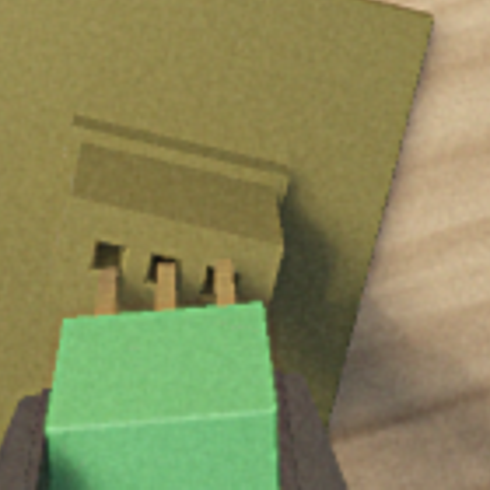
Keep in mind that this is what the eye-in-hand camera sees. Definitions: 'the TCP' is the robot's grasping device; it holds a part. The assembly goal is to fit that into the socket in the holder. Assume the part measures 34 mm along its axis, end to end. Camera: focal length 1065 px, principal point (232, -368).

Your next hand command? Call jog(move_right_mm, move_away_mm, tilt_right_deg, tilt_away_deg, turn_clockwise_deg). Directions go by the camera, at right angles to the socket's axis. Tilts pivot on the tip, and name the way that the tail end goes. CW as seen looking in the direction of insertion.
jog(-0.3, 0.2, 0, 0, 17)

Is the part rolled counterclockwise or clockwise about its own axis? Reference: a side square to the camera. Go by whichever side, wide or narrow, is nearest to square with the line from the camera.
counterclockwise
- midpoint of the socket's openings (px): (164, 273)
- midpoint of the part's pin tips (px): (166, 272)
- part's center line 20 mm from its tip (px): (164, 372)
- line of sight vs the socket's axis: 31 degrees

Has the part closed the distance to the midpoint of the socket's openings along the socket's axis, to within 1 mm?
yes
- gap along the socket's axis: 0.2 mm
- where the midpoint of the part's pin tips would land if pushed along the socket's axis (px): (166, 271)
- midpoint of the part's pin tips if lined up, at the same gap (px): (164, 273)
